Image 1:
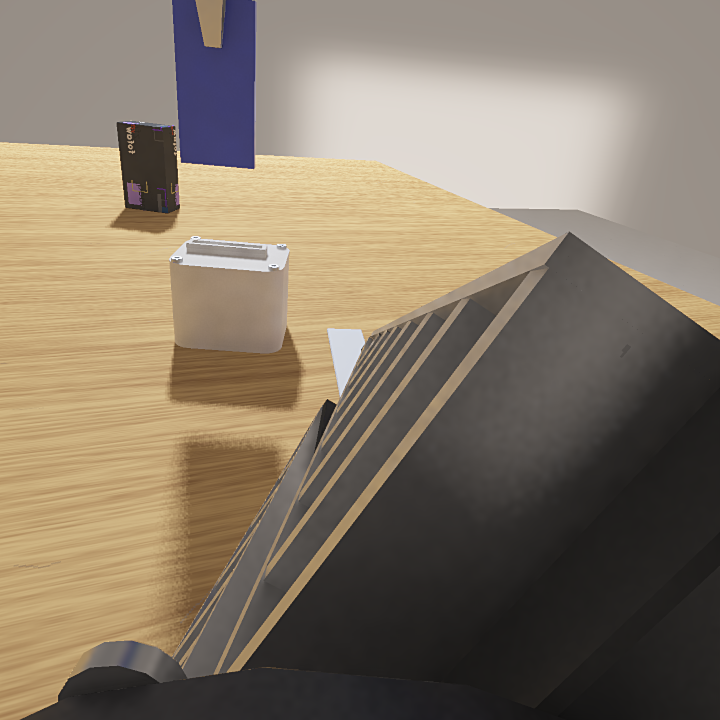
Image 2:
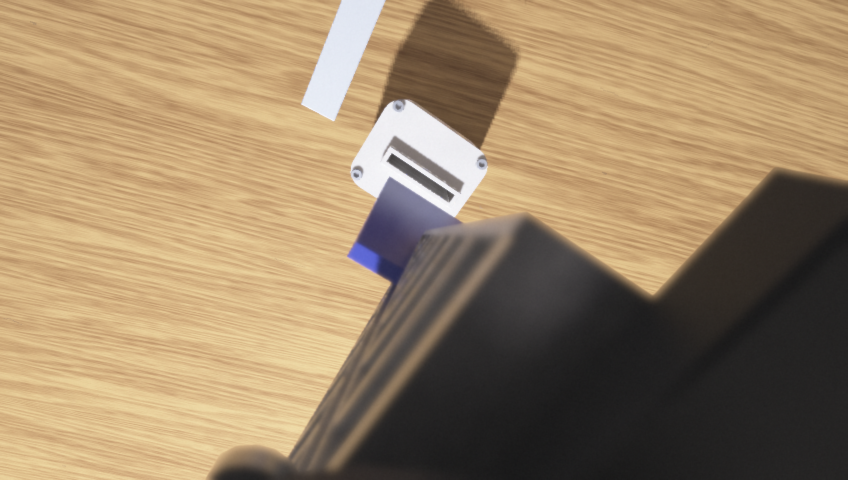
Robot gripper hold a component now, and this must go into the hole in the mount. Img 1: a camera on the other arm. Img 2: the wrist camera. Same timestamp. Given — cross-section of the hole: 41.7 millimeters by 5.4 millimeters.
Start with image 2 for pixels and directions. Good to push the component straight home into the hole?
No. Shift the component 3 mm left and 4 mm toward the top of the picture. Then push it straight in.
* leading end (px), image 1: (218, 165)
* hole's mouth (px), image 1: (227, 244)
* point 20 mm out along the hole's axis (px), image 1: (227, 210)
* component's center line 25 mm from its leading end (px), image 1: (217, 117)
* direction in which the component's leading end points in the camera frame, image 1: [-0.09, 0.89, 0.44]
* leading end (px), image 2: (426, 205)
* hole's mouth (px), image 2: (421, 178)
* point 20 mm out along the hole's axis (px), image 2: (420, 185)
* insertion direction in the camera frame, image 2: [0.01, -0.33, 0.94]
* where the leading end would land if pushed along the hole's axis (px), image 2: (426, 185)
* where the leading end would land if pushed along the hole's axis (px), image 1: (220, 242)
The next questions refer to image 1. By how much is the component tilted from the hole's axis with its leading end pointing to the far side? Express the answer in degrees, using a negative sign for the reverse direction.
-1
